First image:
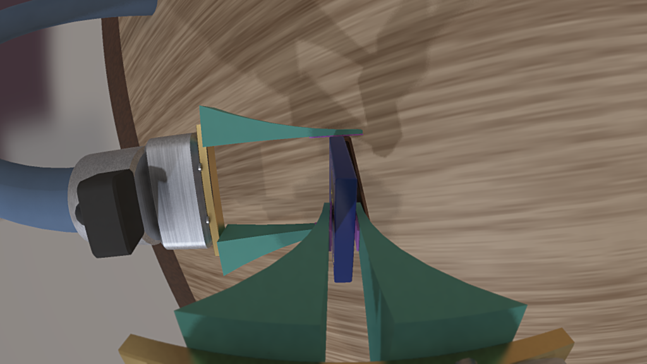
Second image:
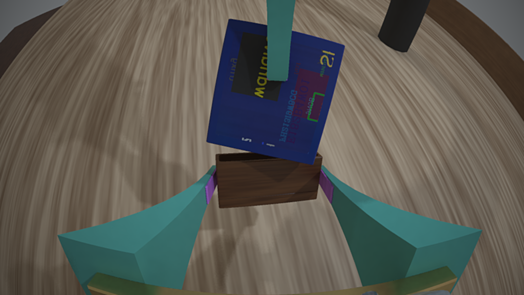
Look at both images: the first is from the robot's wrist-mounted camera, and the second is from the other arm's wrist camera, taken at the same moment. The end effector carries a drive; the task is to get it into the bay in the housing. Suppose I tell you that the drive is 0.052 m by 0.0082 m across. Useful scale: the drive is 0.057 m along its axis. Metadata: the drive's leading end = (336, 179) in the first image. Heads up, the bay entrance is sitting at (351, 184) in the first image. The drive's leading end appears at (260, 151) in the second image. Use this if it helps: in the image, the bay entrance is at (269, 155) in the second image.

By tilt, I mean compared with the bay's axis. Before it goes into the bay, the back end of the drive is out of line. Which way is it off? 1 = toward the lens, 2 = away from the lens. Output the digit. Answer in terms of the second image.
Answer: 2

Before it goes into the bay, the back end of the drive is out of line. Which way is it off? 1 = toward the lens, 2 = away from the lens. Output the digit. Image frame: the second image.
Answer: 2

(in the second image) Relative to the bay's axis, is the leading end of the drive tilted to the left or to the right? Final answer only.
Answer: left

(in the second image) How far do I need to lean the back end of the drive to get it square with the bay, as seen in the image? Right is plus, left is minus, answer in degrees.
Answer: -11°

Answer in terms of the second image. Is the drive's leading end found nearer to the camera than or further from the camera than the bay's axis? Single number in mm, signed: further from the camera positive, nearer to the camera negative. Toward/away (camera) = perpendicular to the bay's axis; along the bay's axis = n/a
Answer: -9.2

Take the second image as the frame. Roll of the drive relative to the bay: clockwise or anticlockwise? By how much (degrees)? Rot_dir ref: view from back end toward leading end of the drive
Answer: 14° clockwise

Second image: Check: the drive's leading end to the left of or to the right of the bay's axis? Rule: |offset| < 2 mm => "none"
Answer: left

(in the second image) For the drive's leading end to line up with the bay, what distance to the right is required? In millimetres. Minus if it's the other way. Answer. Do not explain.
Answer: 4.8
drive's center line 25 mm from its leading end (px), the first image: (339, 200)
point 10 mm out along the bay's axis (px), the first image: (352, 189)
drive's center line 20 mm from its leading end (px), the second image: (269, 110)
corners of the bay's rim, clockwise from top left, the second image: (218, 154), (312, 149), (319, 155), (219, 161)
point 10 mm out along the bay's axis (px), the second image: (270, 137)
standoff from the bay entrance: 5.9 mm
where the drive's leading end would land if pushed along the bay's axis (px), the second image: (259, 162)
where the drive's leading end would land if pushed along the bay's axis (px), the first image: (336, 177)
